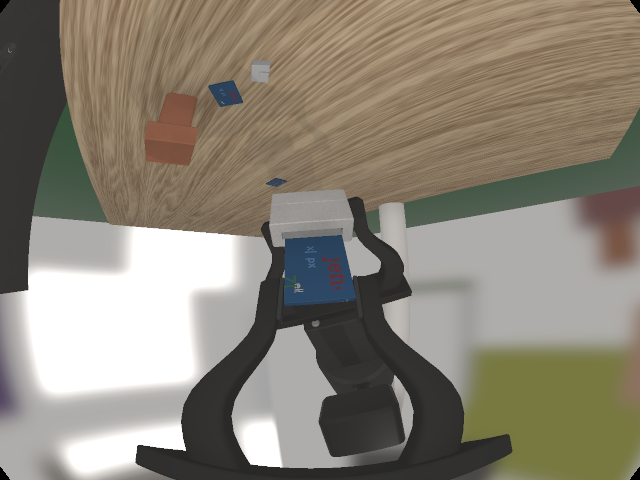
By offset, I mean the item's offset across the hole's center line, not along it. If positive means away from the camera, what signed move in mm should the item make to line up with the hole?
-2.0 mm

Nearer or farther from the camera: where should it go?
nearer

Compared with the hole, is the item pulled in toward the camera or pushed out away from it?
Pushed out
